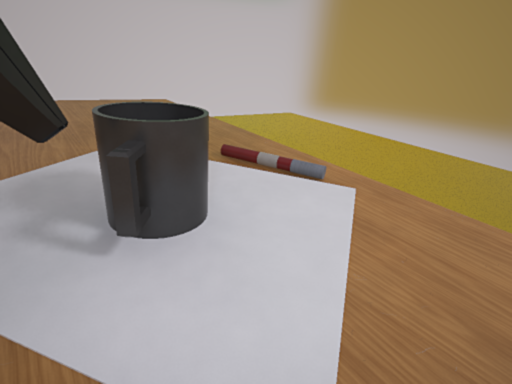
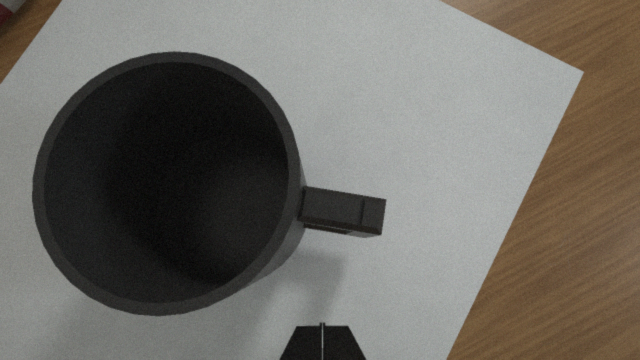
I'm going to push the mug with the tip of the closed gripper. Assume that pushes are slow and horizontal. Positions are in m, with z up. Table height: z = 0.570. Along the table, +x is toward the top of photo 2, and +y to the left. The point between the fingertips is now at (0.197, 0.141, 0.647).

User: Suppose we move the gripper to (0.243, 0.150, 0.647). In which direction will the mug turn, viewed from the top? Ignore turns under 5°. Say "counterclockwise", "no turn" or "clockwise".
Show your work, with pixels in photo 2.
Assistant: The push goes from (322, 339) to (291, 185).
In photo 2, it goes mostly up.
The center of mass is at (226, 198). Projected to the push's height, it's at (195, 183).
The push's line passes right of the center of mass.
Pushing up, right of the center of mass, turns it counterclockwise.
Answer: counterclockwise

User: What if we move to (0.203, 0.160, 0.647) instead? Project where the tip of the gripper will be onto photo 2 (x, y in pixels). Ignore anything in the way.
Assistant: (256, 320)

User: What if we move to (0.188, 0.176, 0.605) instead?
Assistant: (234, 339)

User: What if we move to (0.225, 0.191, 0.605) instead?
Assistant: (201, 244)

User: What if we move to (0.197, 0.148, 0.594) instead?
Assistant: (305, 309)
